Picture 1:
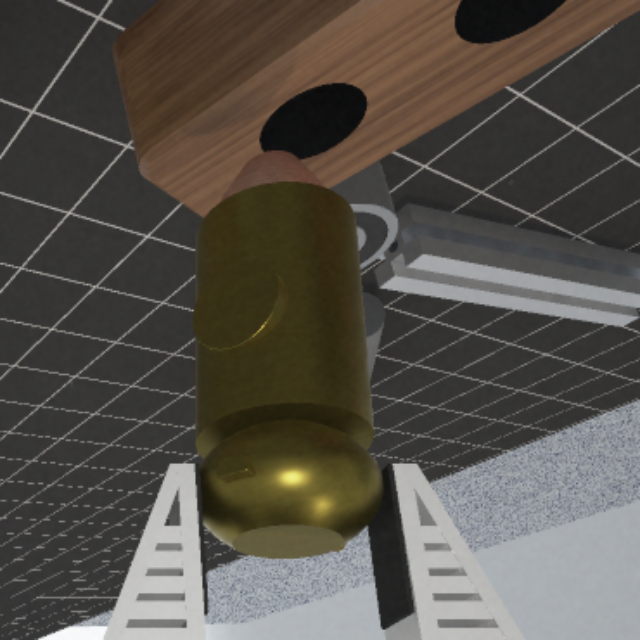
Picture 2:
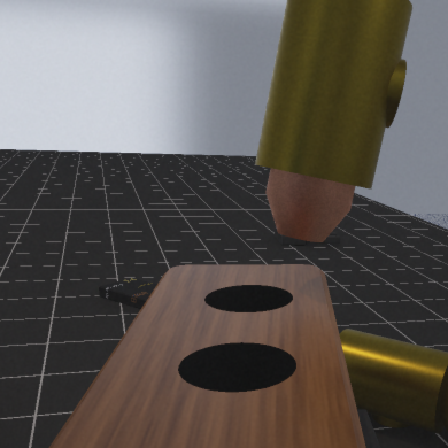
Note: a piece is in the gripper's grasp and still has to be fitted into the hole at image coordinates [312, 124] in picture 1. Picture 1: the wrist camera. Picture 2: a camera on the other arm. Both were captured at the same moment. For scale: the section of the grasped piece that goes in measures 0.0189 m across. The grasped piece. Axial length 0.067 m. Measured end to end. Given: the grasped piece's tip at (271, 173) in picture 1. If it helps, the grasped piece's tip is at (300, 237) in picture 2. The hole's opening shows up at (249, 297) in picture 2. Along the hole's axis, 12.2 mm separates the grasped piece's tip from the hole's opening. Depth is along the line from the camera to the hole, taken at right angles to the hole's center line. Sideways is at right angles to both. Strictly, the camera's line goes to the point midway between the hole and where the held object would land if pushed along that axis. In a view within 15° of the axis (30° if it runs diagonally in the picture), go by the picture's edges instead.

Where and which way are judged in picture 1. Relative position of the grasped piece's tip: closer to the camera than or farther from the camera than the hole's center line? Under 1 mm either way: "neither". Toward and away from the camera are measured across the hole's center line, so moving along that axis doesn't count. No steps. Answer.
closer
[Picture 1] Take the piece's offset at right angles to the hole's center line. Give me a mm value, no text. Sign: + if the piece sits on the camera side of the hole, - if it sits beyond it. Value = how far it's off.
9.2
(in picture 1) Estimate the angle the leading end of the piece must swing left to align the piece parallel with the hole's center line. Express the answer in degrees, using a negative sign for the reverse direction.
10
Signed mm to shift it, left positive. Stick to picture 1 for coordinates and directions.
-8.8 mm
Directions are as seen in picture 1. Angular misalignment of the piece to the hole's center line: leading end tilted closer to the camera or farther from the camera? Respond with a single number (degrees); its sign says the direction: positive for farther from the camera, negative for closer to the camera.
10
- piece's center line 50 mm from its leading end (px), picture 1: (282, 436)
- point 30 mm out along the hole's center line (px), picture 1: (356, 268)
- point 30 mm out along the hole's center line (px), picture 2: (246, 158)
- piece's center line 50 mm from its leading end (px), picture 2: (350, 2)
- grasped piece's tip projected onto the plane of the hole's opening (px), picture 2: (300, 289)
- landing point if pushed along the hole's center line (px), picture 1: (255, 114)
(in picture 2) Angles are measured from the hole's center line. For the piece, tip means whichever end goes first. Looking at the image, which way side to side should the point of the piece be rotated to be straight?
Right
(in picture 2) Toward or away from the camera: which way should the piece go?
Toward the camera
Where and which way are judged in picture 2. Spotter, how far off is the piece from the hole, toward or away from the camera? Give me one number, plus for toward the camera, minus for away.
-5.6 mm
